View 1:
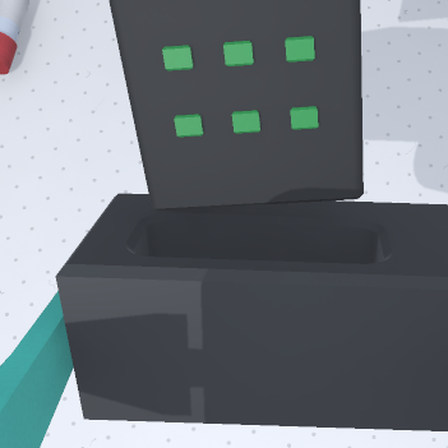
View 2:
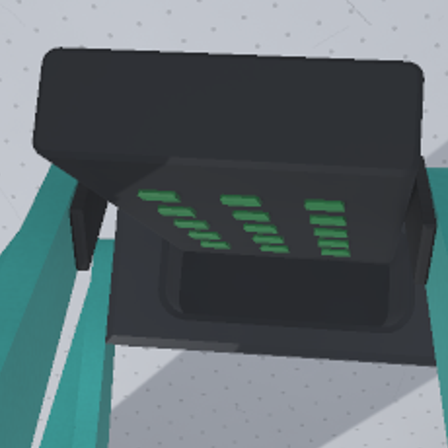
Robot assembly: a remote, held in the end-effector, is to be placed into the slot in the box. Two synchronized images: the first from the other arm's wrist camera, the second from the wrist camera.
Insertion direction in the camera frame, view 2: [0.01, 0.16, 0.99]
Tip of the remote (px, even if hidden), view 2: [285, 225]
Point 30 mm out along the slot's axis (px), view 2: [291, 256]
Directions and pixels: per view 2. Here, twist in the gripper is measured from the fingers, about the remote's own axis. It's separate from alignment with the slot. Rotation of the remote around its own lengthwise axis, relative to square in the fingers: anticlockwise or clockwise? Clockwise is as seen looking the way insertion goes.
Clockwise
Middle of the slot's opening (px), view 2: [287, 273]
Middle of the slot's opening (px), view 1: [260, 236]
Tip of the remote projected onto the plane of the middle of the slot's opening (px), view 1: [258, 218]
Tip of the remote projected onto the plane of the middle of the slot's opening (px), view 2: [285, 229]
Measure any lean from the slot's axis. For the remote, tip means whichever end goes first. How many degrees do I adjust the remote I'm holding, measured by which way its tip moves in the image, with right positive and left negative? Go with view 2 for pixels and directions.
-5.8°
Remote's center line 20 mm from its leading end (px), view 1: [248, 97]
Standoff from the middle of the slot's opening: 5.4 mm
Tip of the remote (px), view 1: [258, 194]
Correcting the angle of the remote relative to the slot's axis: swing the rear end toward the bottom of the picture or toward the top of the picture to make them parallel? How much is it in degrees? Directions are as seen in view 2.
0.5 deg down
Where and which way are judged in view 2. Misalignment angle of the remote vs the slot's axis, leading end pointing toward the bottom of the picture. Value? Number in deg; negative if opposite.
0.5
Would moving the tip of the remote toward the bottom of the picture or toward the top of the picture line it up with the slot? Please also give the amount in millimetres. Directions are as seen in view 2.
9.1 mm down
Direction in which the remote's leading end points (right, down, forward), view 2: [0.11, 0.17, 0.98]
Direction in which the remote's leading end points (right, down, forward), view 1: [0.07, 0.85, 0.51]
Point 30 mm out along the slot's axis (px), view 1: [260, 82]
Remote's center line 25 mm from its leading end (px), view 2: [273, 203]
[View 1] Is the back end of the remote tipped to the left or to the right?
left
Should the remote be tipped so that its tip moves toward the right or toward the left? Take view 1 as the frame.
Its tip should move toward the left.
